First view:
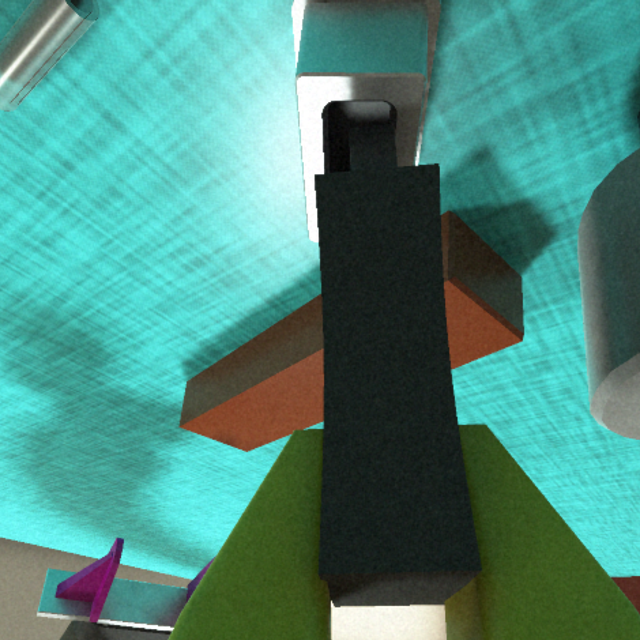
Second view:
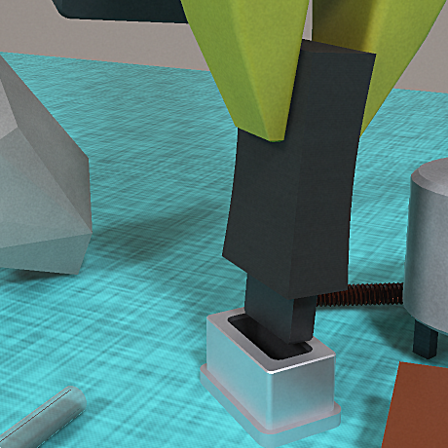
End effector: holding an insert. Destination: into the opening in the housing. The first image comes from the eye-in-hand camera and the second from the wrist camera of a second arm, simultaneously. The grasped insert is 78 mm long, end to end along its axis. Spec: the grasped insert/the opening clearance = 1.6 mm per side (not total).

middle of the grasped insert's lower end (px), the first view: (371, 180)
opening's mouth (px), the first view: (357, 173)
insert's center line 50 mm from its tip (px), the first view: (383, 417)
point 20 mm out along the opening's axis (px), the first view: (351, 258)
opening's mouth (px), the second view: (268, 333)
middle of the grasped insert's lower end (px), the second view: (277, 326)
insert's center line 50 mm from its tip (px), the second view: (294, 151)
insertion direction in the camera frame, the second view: [-0.01, 0.95, 0.30]
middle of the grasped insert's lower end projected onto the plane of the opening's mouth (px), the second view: (276, 331)
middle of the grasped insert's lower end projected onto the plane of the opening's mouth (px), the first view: (371, 173)

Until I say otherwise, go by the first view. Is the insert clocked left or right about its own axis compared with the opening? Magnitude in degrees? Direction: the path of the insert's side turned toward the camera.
left, 2°

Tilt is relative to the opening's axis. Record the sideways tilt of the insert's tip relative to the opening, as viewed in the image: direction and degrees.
Left, 5°

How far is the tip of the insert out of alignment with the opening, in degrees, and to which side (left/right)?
5 degrees, left

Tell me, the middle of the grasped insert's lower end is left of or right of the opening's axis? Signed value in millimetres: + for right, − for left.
2.7

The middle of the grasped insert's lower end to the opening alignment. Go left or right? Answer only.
left

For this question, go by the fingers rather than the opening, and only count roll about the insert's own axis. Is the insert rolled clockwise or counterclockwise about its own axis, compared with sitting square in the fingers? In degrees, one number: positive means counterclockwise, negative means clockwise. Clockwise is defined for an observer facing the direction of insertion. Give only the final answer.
2

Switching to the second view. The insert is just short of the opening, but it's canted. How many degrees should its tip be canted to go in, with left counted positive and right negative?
-4°

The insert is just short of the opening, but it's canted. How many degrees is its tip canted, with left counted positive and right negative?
+4°

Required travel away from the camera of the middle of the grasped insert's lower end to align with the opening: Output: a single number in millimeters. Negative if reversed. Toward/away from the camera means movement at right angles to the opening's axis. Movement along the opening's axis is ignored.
-1.3

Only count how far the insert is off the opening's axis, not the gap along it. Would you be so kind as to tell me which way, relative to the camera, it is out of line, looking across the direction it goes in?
Away from the camera
